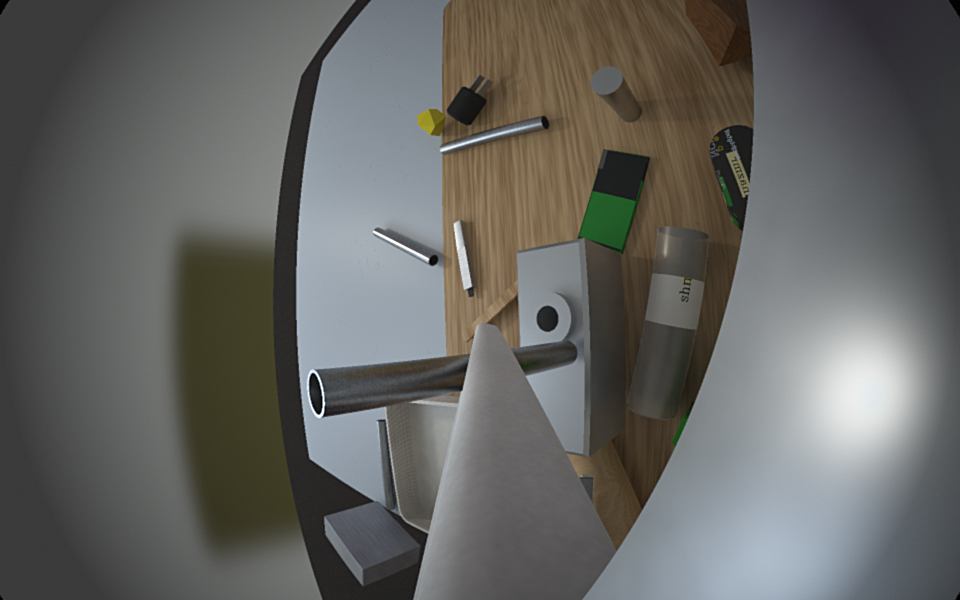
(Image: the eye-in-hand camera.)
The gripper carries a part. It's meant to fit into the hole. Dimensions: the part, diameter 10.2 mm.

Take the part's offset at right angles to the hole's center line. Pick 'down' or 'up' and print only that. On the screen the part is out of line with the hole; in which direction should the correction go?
up

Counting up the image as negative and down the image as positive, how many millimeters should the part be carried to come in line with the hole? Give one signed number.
-15.0 mm

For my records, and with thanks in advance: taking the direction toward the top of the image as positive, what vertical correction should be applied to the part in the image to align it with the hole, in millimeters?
+15.0 mm

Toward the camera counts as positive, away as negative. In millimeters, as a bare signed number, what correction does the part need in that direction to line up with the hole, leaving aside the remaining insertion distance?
-9.9

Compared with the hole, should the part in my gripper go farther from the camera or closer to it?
It should go farther from the camera.

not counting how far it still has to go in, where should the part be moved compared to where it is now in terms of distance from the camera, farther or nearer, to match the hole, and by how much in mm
farther, 9.9 mm
